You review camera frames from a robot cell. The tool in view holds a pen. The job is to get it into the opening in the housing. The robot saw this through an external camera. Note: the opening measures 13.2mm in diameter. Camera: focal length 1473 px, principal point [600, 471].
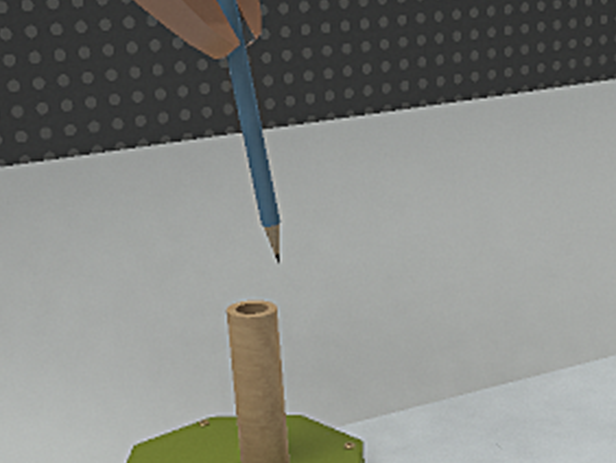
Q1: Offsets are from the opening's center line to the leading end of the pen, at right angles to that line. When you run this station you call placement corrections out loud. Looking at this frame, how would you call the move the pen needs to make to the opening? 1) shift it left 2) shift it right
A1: 1
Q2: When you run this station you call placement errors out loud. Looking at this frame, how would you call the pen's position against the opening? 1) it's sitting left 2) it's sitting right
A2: 2
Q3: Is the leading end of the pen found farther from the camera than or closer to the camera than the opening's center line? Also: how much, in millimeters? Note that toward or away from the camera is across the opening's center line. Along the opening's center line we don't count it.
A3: Unclear from this view: somewhere between 12.0 mm closer and 1.0 mm closer. A closer look or another angle would help.
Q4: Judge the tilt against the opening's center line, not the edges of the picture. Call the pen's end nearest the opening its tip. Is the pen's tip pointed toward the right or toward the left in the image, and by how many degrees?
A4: Toward the right, 7°
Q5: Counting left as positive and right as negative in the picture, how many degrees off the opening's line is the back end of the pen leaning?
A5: 7°
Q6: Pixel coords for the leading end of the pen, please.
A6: [279, 262]
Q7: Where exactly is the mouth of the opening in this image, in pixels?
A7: [251, 308]
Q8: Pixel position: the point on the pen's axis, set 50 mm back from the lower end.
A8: [254, 140]
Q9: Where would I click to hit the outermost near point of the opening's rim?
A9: [252, 314]
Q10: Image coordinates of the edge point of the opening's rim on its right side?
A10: [268, 307]
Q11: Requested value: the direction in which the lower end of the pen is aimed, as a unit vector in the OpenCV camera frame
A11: [0.08, 0.86, 0.50]
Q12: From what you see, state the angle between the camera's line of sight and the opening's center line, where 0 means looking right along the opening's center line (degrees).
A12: 70 deg
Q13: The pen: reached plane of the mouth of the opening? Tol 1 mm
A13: No
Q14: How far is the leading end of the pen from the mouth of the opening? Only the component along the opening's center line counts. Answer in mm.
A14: 20.1 mm
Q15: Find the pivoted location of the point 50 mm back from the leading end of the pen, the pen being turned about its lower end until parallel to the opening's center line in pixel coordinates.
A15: [269, 138]
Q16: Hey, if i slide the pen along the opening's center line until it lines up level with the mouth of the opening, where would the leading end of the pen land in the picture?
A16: [282, 310]
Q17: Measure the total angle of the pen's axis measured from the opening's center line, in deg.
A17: 7 deg
